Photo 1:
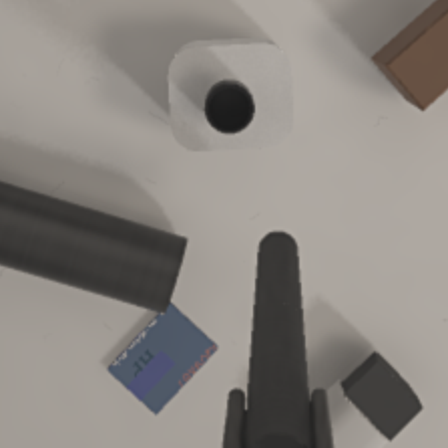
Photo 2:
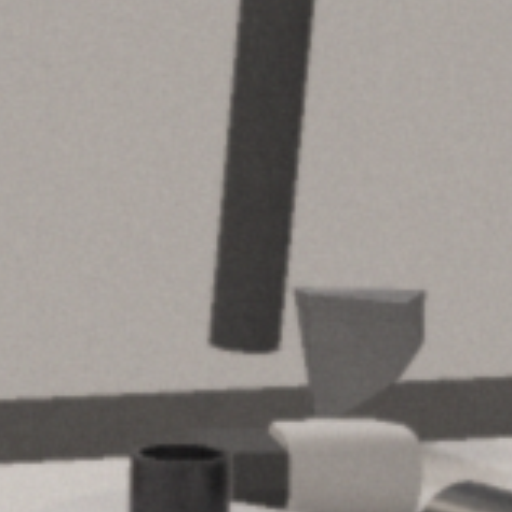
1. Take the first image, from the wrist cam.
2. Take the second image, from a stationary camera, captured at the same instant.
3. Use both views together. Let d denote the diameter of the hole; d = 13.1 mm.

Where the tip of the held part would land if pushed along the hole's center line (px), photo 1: [275, 240]

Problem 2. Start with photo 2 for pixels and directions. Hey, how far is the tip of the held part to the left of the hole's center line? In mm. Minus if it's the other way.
-10

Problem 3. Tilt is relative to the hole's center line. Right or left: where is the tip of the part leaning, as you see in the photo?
left
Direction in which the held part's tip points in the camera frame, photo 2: [-0.07, 0.96, 0.28]

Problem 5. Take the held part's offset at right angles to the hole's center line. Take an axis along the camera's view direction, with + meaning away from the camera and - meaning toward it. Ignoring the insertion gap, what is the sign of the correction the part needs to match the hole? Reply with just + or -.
-
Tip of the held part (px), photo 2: [244, 345]
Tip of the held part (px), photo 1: [278, 251]
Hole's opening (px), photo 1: [229, 109]
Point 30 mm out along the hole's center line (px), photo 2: [185, 260]
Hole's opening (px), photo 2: [180, 452]
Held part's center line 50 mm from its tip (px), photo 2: [272, 49]
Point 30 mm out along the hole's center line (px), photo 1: [231, 126]
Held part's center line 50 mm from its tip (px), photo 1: [278, 319]
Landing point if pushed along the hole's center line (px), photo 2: [242, 401]

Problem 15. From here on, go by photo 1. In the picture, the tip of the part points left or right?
right

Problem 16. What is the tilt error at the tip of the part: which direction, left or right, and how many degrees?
Right, 4.2°
